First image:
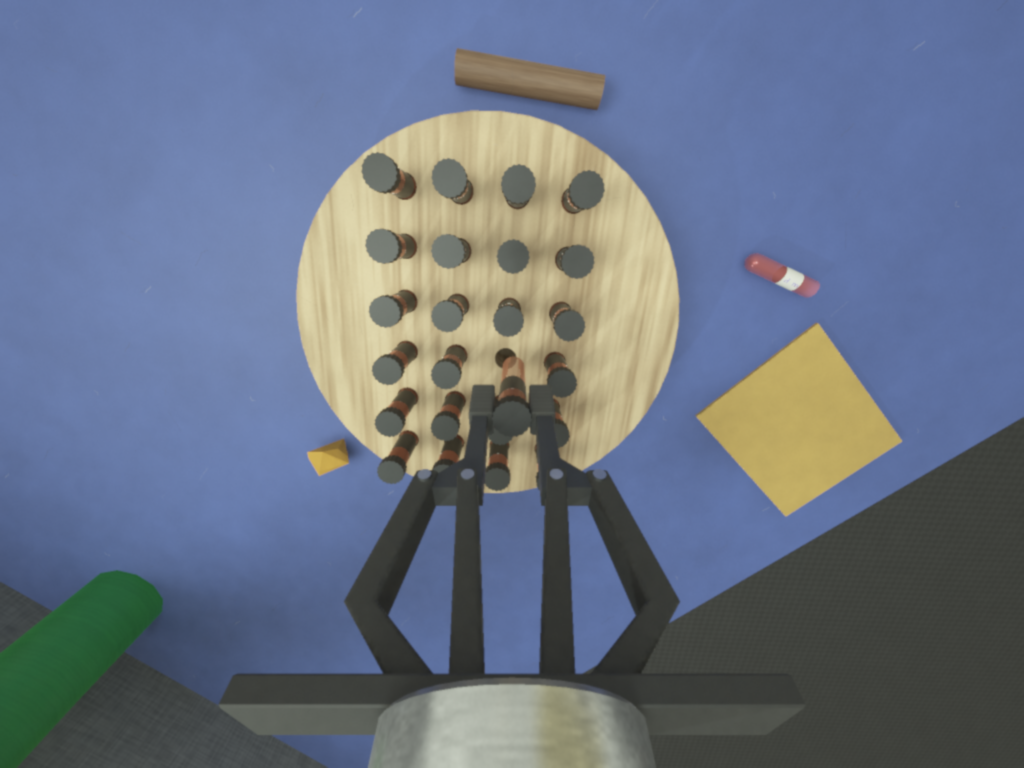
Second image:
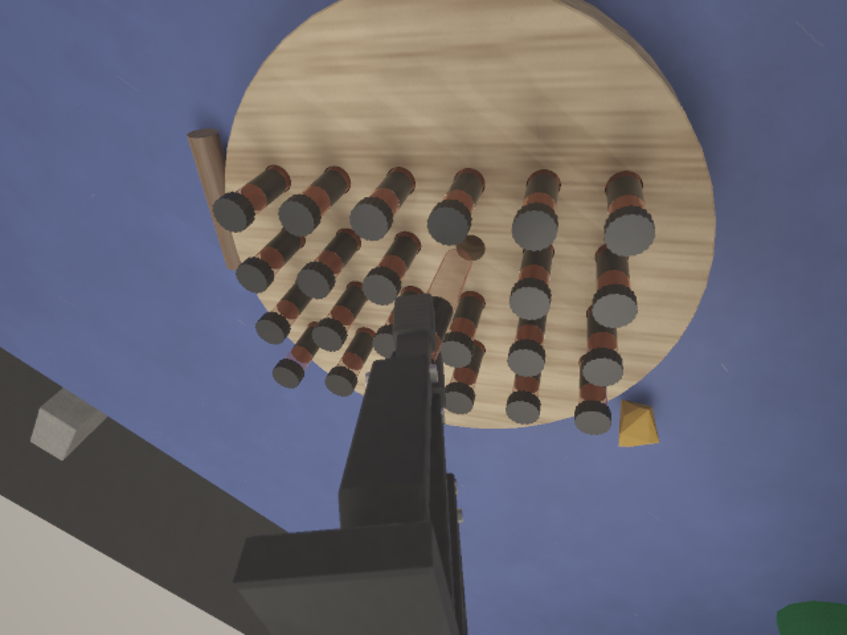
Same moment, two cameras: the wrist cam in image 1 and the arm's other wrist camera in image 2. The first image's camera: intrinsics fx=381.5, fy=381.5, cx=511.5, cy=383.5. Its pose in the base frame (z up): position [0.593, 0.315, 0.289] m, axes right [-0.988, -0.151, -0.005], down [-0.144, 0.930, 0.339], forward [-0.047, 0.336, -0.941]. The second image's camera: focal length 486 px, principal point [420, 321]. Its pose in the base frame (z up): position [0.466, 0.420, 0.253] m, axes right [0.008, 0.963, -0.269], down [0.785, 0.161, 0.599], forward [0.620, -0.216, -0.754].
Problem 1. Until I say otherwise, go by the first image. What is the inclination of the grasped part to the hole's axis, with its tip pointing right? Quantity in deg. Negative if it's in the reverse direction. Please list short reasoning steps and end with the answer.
Tip at [513, 366]
50 mm back along its center line: [512, 395]
If it were straight, that would be at [513, 396]
The difference has a component of 1.0 px left
At about 2.03 px/mm, that's 1.0 / 2.03 = 0.5 mm
Its tail end leans asin(0.5 / 50) = 1° that way, so its tip points right
So: 1

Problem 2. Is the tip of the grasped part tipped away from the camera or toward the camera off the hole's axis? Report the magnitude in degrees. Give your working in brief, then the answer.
If it were straight, the grasped part would be seen about 17° from end-on
It's seen about 17° from end-on
Its tail end leans 17 - 17 = 0°
So: 0 degrees

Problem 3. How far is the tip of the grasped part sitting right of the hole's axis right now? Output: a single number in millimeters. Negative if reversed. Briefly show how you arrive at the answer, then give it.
Tip at [513, 366], hole at [505, 358]
Gap along the axis ≈ 21.7 mm
Pushed straight in, it lands at [513, 357]
Its miss has a component of 7.9 px right
Scale that way ≈ 1.49 px/mm
Offset = 7.9 / 1.49 = 5.3 mm
So: 5.3

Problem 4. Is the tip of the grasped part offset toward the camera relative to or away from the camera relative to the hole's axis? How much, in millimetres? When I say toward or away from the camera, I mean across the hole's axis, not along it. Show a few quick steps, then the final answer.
The first image: tip at [513, 366], hole at [505, 358]
The second image: tip at [458, 260], hole at [470, 248]
Let g be the gap along the axis, d the offset away from the first image's camera, and s the offset to the right in the first image
s ≈ 5.3 mm
In the first image it looks 4.6 mm out along the axis: 0.28 g + 0.96 d - 0.04 s = 4.6
In the second image it looks 7.3 mm out along the axis: 0.51 g - 0.33 d - 0.79 s = 7.3
Solving: g = 21.7 mm, d = -1.3 mm
So: Toward, 1.3 mm
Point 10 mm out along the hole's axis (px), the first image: [505, 362]
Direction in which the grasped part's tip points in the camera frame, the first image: [0.01, -0.33, 0.94]
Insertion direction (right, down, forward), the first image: [0.00, -0.34, 0.94]
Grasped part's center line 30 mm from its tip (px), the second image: [442, 297]
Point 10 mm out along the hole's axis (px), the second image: [466, 258]
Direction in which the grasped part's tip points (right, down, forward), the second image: [0.28, -0.61, 0.75]
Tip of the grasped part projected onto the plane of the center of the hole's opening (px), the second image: [467, 238]

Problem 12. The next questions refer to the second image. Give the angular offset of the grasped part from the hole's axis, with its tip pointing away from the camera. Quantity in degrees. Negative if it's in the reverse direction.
-1
